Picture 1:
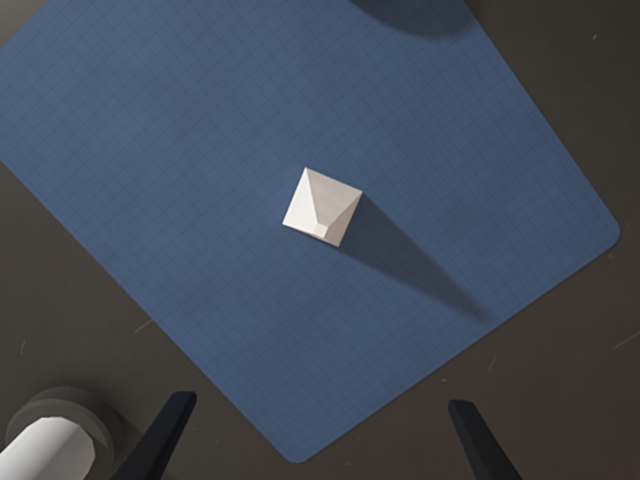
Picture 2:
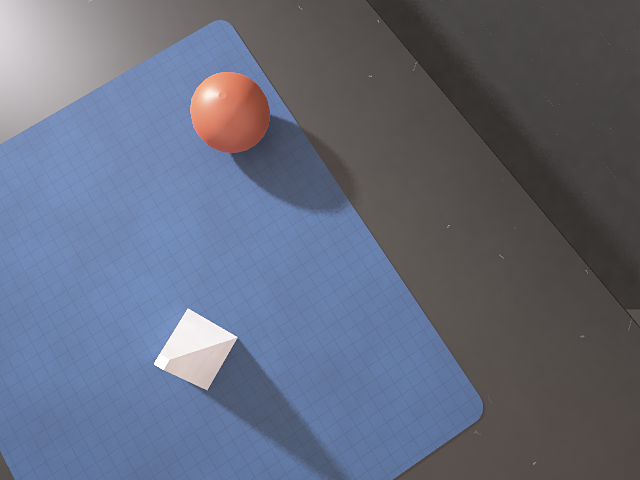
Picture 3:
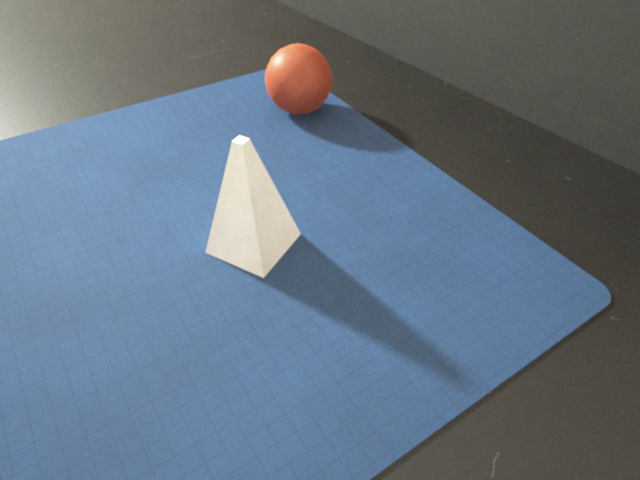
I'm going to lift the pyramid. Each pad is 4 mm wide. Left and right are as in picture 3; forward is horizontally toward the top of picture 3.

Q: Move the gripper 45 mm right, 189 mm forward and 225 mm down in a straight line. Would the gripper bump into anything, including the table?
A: Yes
